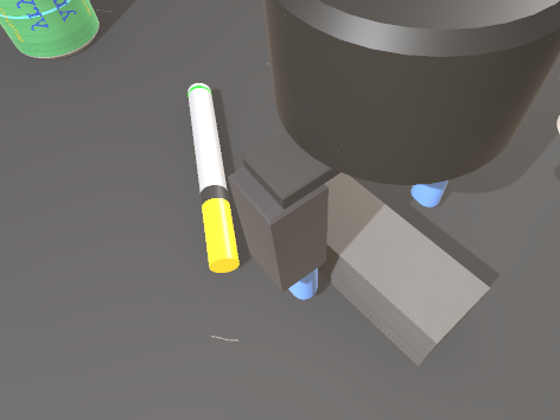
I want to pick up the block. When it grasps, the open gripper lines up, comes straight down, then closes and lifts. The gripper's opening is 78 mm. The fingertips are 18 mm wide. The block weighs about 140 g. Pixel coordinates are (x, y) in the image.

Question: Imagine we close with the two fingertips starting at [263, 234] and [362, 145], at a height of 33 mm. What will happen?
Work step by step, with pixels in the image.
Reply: Way in: clear.
The fingers overlap it by 5 mm from their tips.
Width at the pads: 37 mm
Once gripped, the pads press on it about 5° from head-on.
Weight: about 140 g
Center of mass: [367, 255], 42 mm horizontally from the middle of where it's gripped
The pads can hold that.
Answer: It's held firmly, and lifts cleanly.
